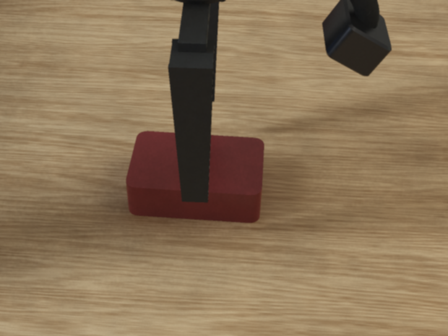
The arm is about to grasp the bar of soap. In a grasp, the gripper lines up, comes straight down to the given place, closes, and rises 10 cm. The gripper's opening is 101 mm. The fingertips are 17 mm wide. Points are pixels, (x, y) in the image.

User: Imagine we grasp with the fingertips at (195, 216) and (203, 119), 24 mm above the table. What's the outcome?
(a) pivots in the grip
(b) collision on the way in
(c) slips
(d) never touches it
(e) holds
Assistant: e
